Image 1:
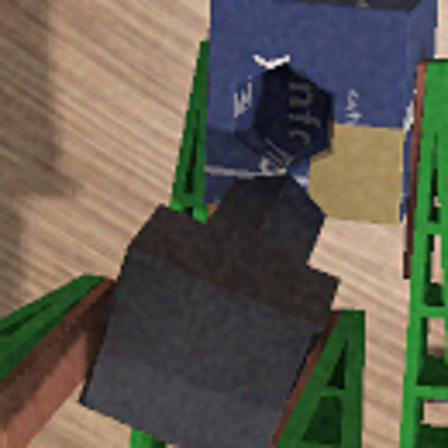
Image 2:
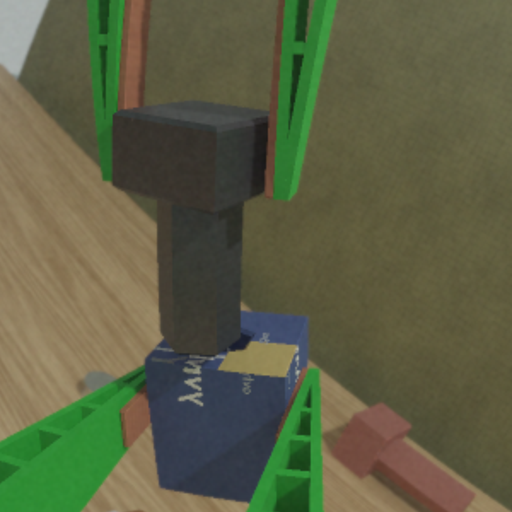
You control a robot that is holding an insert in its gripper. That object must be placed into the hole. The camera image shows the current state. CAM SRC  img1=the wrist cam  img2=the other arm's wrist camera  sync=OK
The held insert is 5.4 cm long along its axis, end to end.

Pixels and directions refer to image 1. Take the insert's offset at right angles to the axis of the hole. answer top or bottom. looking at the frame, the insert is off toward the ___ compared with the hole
bottom
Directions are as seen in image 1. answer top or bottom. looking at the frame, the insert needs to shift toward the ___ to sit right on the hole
top
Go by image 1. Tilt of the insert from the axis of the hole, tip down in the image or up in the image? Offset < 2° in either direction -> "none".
up
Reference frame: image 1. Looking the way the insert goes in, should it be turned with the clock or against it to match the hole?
Against it
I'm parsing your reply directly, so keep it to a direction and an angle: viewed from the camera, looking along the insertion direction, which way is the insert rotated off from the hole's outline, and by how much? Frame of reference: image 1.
clockwise 18°
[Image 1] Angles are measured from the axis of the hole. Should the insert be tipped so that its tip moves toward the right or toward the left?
Its tip should move toward the right.
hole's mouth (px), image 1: [280, 118]
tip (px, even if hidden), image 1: [273, 218]
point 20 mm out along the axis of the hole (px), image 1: [250, 145]
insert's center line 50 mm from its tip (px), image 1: [200, 358]
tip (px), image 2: [200, 339]
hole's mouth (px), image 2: [216, 337]
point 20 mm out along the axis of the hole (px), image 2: [214, 266]
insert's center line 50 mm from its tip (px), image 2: [202, 129]
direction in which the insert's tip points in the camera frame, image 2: [-0.09, 0.97, 0.21]
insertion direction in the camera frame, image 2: [-0.05, 0.99, 0.13]
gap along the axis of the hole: 6.6 mm
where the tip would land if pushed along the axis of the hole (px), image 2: [201, 364]
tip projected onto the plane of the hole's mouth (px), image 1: [282, 207]
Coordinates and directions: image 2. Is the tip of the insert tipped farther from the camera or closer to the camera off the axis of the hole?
farther
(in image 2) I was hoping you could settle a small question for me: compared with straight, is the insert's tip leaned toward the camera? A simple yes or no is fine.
No
